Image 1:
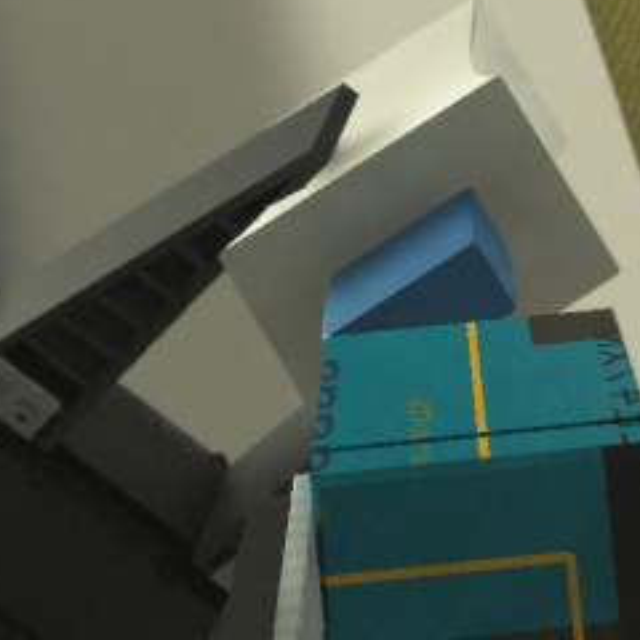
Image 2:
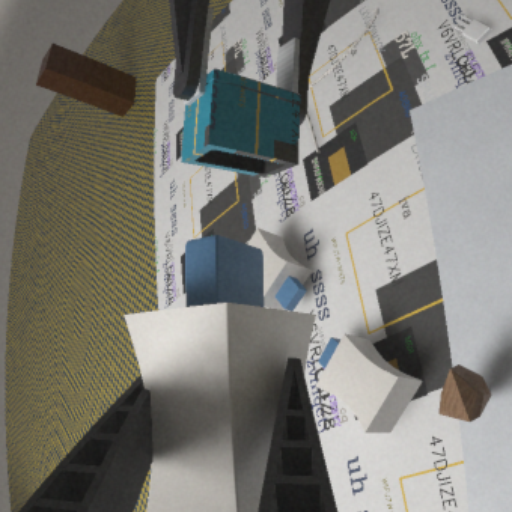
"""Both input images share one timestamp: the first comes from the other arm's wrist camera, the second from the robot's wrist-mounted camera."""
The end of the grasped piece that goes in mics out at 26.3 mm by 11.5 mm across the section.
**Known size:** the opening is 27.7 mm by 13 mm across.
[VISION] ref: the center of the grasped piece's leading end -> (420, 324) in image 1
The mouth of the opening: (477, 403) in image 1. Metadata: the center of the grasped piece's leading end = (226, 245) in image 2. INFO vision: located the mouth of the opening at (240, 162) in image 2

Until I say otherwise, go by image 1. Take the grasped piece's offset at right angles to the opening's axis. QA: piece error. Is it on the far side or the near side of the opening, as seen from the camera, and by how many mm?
Far side, 4.8 mm
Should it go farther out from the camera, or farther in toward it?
Farther in toward the camera, 4.8 mm.
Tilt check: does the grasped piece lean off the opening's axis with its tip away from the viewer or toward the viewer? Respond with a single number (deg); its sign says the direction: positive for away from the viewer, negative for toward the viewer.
-3
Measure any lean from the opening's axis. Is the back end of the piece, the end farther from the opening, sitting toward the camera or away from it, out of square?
Away from it
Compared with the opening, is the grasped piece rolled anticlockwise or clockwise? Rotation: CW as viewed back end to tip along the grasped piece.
Clockwise
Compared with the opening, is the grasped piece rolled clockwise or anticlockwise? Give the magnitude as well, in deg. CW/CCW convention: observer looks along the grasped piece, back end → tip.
26 deg clockwise
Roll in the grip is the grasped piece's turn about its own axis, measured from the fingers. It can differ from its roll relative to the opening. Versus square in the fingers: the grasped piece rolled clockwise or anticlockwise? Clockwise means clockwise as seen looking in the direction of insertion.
Anticlockwise
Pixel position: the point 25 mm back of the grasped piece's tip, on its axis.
(419, 253)
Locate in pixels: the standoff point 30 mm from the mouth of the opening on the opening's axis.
(465, 283)
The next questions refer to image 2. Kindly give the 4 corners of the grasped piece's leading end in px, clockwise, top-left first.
(186, 240), (217, 234), (262, 249), (233, 253)
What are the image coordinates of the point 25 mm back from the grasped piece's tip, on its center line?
(227, 327)
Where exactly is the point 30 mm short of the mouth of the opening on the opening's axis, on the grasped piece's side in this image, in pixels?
(237, 251)
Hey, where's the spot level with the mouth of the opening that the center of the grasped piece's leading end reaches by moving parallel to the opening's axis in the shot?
(229, 154)
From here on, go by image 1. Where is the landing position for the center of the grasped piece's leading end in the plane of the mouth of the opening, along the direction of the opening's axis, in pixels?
(423, 448)
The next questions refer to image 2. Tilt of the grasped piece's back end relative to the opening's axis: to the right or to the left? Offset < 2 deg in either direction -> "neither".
neither
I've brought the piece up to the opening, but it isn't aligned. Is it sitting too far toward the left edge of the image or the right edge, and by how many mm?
The left edge, 3.6 mm
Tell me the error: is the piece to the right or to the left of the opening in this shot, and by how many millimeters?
To the left, 3.6 millimeters
